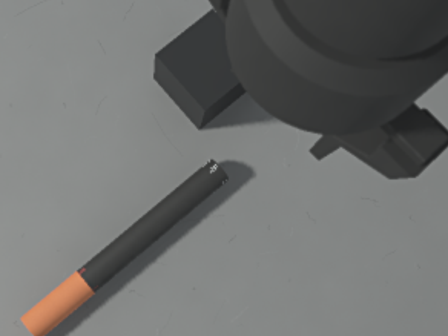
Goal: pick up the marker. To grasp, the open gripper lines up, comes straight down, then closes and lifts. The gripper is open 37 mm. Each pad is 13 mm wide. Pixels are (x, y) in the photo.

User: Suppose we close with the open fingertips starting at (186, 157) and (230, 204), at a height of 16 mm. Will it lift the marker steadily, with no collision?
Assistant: No
